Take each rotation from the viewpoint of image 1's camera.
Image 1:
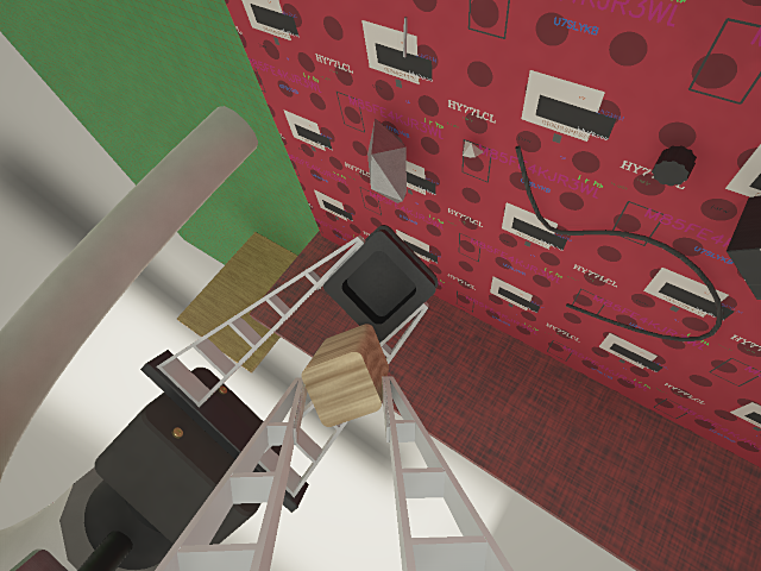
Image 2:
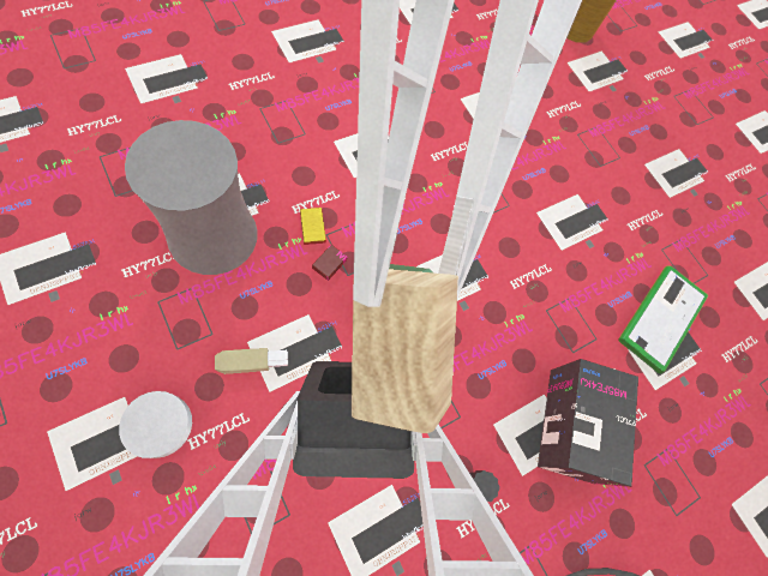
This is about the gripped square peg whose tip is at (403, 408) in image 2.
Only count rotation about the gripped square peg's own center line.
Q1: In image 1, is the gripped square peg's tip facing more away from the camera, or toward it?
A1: away

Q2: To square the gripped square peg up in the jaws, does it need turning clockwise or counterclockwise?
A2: clockwise
